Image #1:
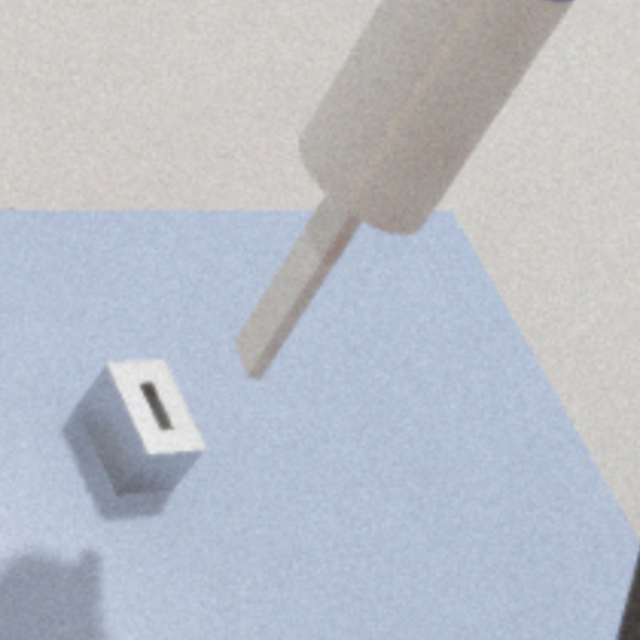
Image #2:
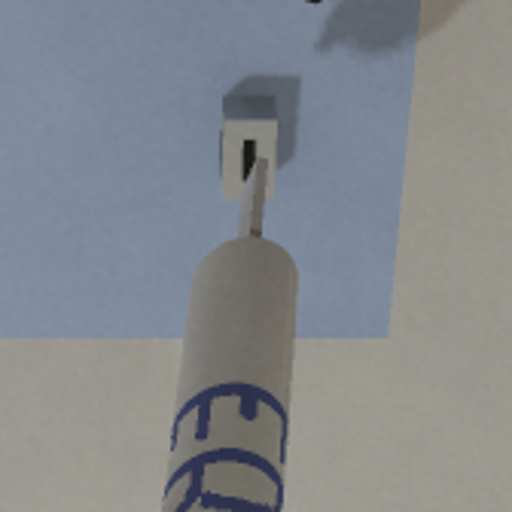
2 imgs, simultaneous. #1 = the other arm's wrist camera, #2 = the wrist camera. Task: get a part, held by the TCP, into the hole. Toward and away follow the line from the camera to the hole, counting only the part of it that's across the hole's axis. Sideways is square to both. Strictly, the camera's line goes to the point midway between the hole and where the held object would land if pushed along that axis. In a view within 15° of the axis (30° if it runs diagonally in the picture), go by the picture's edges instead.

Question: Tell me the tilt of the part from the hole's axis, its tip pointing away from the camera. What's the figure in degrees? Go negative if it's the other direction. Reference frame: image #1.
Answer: -10.2

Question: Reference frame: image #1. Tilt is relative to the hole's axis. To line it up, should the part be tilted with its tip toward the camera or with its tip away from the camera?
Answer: Tilt it 10.2° with its tip away from the camera.

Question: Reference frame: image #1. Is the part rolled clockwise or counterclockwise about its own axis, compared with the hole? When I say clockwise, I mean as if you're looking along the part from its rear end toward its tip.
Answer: Clockwise

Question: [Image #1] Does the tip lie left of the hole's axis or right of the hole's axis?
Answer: Right
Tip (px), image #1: [246, 360]
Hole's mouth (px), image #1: [156, 405]
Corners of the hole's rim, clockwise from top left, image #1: [138, 382], [152, 382], [174, 429], [160, 430]
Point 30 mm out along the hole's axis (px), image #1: [399, 89]
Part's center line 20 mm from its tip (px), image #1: [412, 99]
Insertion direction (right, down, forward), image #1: [-0.43, 0.54, 0.73]
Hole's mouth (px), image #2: [249, 160]
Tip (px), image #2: [255, 174]
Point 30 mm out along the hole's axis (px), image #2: [259, 344]
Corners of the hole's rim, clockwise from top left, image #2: [243, 139], [256, 139], [255, 181], [242, 181]
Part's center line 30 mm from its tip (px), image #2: [229, 433]
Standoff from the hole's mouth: 9.7 mm
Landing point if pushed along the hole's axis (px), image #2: [252, 121]
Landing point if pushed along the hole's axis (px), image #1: [175, 450]

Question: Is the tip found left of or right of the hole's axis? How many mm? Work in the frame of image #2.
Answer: Right, 0.5 mm
